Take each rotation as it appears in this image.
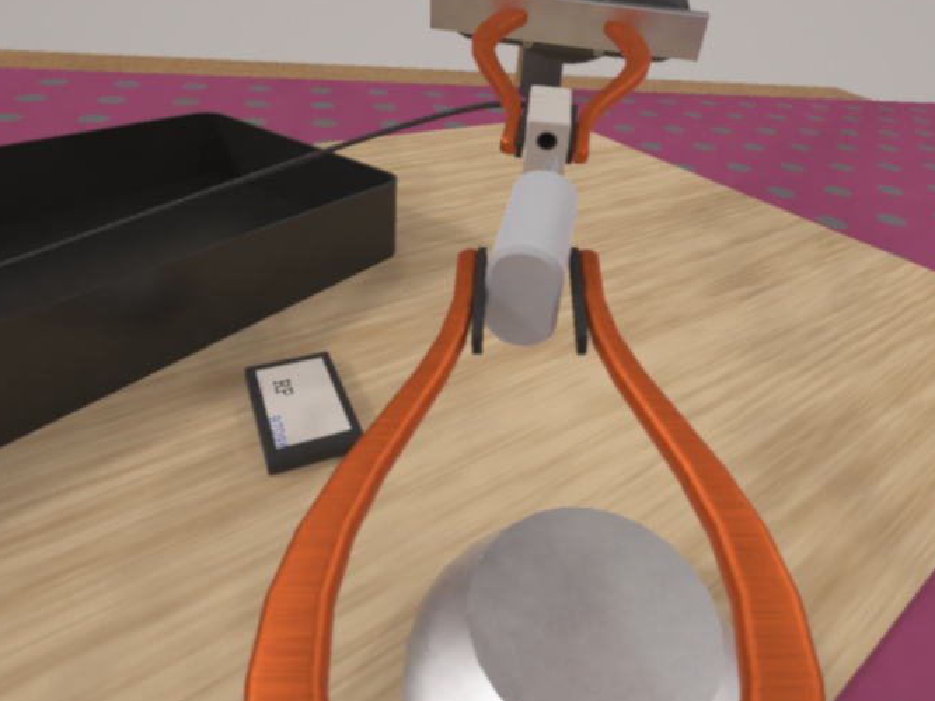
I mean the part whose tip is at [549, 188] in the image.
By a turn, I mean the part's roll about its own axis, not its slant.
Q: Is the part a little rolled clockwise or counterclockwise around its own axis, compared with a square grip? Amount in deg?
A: clockwise, 5 degrees

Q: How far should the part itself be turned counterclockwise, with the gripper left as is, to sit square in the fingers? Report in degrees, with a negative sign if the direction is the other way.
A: 5
